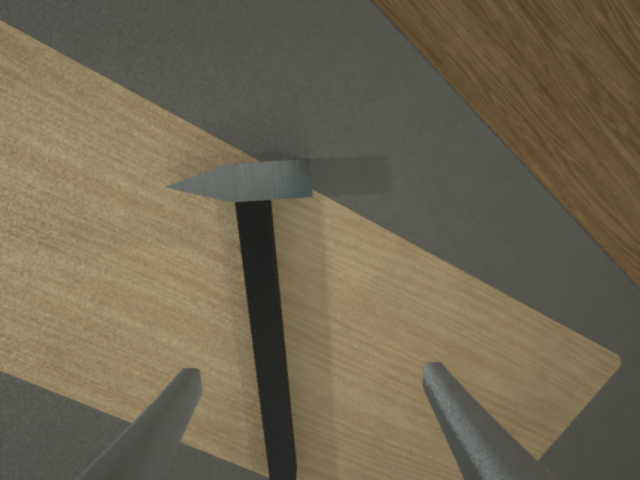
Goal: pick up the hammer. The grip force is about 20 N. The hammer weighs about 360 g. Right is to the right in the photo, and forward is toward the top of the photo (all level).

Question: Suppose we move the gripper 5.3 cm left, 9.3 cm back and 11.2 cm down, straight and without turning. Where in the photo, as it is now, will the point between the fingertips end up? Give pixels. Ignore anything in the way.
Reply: [245, 386]

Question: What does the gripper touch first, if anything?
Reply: Nothing
